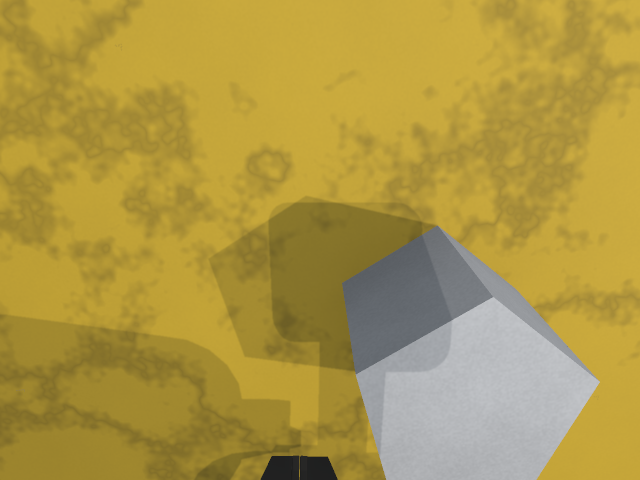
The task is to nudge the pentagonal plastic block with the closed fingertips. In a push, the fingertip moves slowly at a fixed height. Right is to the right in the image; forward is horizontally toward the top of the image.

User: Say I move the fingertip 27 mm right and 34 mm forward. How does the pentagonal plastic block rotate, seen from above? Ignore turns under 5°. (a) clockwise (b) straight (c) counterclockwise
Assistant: b
